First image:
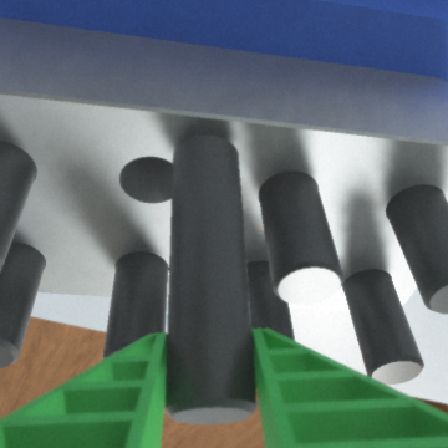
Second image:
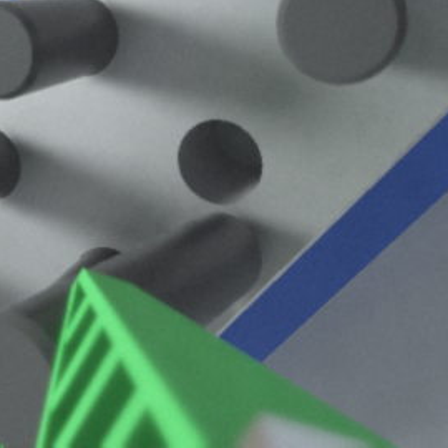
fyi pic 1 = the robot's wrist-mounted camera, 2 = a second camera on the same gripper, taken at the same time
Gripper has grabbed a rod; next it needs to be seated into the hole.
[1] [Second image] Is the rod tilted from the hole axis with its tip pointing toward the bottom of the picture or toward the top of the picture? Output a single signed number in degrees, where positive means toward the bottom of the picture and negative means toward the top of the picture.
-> 6

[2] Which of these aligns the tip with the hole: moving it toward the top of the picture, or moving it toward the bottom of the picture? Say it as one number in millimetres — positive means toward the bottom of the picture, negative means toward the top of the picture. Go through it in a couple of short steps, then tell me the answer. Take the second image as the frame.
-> Tip at (223, 253), hole at (219, 162)
Gap along the axis ≈ 1.6 mm
Pushed straight in, it lands at (225, 250)
Its miss has a component of 86.8 px toward the bottom of the picture
Scale that way ≈ 4.76 px/mm
Offset = 86.8 / 4.76 = 18.2 mm
So: -18.2

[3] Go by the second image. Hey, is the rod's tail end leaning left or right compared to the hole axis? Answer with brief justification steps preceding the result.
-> Tip at (223, 253)
50 mm back along its center line: (70, 349)
If it were straight, that would be at (126, 406)
The difference has a component of 60.9 px left
At about 7.07 px/mm, that's 60.9 / 7.07 = 8.6 mm
Its tail end leans asin(8.6 / 50) = 10° that way, so its tip points right
So: Left
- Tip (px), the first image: (205, 154)
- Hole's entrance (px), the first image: (151, 180)
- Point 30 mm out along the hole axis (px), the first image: (143, 268)
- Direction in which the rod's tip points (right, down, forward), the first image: [-0.03, -0.79, 0.61]
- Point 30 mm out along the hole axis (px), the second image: (170, 212)
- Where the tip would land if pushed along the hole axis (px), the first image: (205, 150)

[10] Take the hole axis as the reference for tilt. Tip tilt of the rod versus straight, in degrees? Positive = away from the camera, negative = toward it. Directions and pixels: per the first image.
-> -12°

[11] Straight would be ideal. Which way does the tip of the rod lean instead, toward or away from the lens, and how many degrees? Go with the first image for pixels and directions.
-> Toward the lens, 12°
